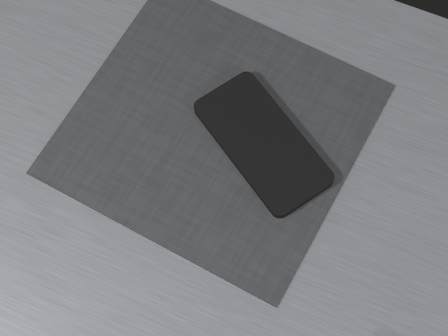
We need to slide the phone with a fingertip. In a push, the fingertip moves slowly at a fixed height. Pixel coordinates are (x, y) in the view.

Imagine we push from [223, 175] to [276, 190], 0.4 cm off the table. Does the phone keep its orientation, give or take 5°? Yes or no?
No
